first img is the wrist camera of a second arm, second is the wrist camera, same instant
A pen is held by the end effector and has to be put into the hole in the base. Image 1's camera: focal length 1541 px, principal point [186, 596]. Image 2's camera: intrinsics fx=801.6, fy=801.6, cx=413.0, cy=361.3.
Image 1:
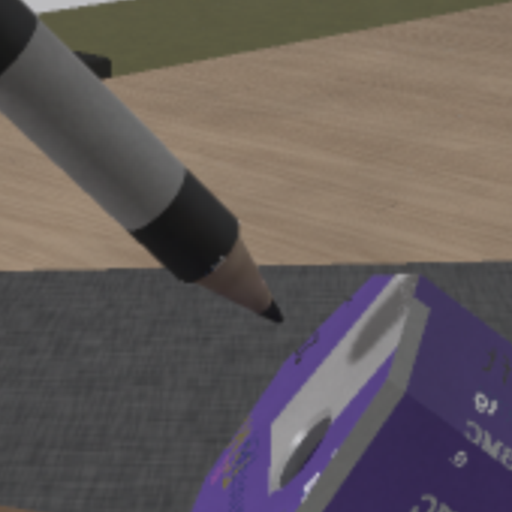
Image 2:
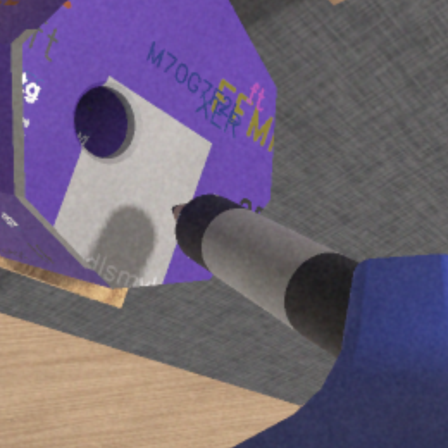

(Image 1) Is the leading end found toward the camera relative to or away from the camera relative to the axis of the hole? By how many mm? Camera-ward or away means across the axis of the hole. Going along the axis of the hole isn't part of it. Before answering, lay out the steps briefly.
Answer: Image 1: leading end at [280, 321], hole at [301, 449]
Image 2: leading end at [174, 209], hole at [108, 123]
Let g be the gap along the axis, d the offset away from image 1's camera, and s the offset downward in image 1
s ≈ -12.2 mm
In image 1 it looks 12.2 mm out along the axis: 0.97 g + 0.25 d + 0.01 s = 12.2
In image 2 it looks 10.7 mm out along the axis: 0.58 g + 0.81 d + 0.06 s = 10.7
Solving: g = 11.1 mm, d = 6.2 mm
So: away, 6.2 mm

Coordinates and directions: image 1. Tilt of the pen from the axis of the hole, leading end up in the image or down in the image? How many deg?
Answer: down, 6°

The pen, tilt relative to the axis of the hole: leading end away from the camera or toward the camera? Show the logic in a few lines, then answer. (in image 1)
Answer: If it were straight, the pen would be seen about 79° from end-on
It's seen about 60° from end-on
Its rear end leans 79 - 60 = 19° toward the camera, so its leading end points away from the camera
So: away
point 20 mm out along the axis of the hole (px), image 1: [180, 363]
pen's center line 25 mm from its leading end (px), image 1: [157, 200]
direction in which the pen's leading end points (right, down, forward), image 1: [0.65, 0.50, 0.57]
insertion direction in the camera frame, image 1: [0.81, 0.54, 0.25]
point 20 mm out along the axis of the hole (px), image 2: [190, 133]
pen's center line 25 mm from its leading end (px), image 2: [235, 244]
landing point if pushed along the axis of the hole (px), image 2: [132, 200]
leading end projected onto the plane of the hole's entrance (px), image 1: [345, 368]
